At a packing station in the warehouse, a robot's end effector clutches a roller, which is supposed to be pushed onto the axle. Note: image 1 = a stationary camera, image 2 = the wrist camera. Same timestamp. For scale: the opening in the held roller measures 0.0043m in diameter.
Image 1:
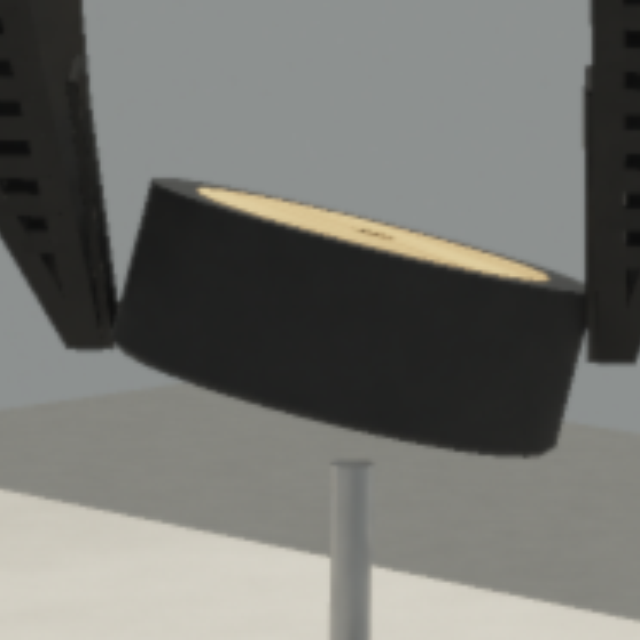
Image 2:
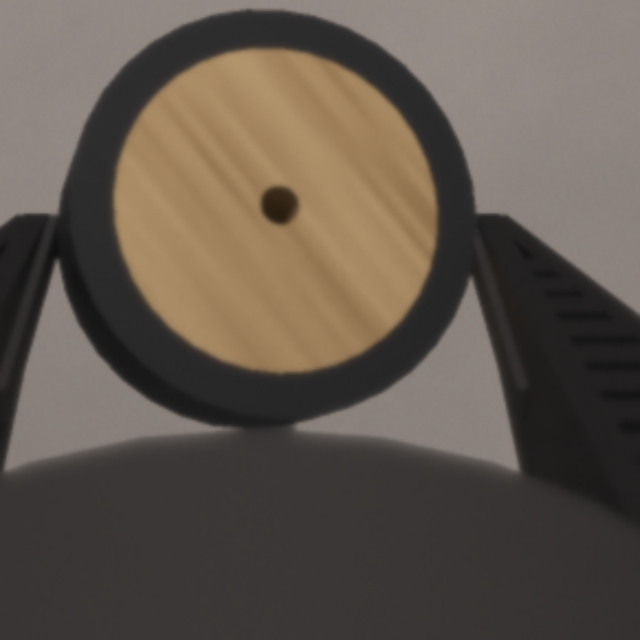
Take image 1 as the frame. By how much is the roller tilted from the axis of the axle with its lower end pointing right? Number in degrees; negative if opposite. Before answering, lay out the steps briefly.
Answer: Lower end at (332, 396)
10 mm back along its center line: (357, 297)
If it were straight, that would be at (333, 294)
The difference has a component of 24.0 px right
At about 10.33 px/mm, that's 24.0 / 10.33 = 2.3 mm
Its rear end leans asin(2.3 / 10) = 13° that way, so its lower end points left
Answer: -13

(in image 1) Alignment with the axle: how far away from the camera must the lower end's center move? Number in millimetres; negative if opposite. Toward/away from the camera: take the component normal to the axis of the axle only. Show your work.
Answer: Lower end at (332, 396), axle at (352, 463)
Gap along the axis ≈ 6.2 mm
Pushed straight on, it lands at (331, 460)
Its miss has a component of 3.1 px away from the camera
Scale that way ≈ 1.86 px/mm
Offset = 3.1 / 1.86 = 1.7 mm
Answer: -1.7

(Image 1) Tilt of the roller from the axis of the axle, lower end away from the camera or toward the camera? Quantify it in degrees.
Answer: 2° toward

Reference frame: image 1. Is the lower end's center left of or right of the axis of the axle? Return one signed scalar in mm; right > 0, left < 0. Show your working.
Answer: Lower end at (332, 396), axle at (352, 463)
Gap along the axis ≈ 6.2 mm
Pushed straight on, it lands at (331, 460)
Its miss has a component of 21.7 px left
Scale that way ≈ 10.35 px/mm
Offset = 21.7 / 10.35 = 2.1 mm
Answer: -2.1
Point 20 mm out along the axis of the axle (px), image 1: (356, 257)
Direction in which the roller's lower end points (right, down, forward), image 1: [-0.25, 0.97, -0.02]
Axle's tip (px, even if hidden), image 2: (265, 256)
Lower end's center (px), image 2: (246, 237)
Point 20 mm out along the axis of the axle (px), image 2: (266, 231)
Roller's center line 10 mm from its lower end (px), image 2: (266, 218)
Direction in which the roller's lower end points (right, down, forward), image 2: [-0.23, 0.27, 0.94]
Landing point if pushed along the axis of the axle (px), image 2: (247, 244)
